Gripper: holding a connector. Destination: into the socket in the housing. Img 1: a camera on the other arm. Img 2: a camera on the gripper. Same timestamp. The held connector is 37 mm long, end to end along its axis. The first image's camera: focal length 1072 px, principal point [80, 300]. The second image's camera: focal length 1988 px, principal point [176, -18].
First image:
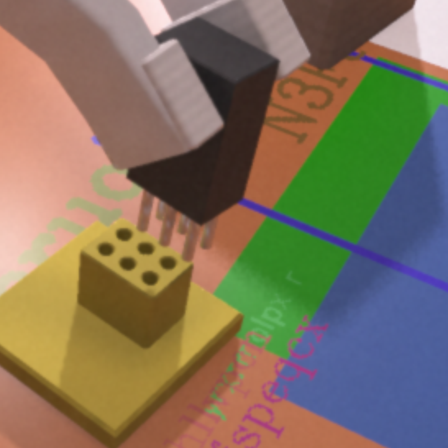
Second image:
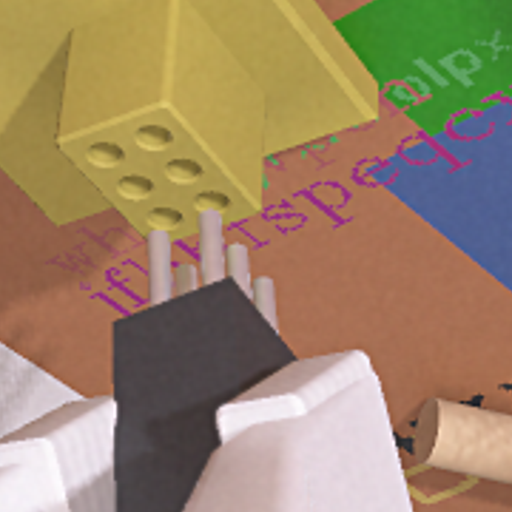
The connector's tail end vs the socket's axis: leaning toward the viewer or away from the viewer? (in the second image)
Toward
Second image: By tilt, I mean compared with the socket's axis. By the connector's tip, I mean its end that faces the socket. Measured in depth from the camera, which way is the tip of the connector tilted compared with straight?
Away from the camera
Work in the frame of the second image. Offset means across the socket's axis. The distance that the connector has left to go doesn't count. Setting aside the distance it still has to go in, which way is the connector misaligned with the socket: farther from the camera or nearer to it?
Farther
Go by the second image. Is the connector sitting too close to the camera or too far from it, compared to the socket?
Too far
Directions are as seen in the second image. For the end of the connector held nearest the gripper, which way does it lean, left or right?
right
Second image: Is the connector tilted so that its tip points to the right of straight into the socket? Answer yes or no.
no
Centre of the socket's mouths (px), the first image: [137, 256]
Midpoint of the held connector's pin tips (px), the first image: [173, 237]
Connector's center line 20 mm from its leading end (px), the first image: [195, 140]
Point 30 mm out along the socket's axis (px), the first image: [152, 123]
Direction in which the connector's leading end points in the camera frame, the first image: [-0.11, 0.73, 0.67]
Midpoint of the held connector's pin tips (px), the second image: [210, 261]
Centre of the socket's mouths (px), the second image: [159, 179]
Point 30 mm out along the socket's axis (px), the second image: [133, 472]
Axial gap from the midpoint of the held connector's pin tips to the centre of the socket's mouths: 6 mm
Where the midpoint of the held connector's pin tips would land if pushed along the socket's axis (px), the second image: [214, 204]
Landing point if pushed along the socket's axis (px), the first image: [169, 263]
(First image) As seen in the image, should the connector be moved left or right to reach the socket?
Left
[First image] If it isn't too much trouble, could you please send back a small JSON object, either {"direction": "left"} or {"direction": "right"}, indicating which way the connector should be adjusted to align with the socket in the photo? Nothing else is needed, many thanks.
{"direction": "left"}
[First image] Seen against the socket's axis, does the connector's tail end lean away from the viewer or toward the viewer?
Away
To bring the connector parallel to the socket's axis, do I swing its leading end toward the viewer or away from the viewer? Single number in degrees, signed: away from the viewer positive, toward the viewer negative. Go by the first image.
+7
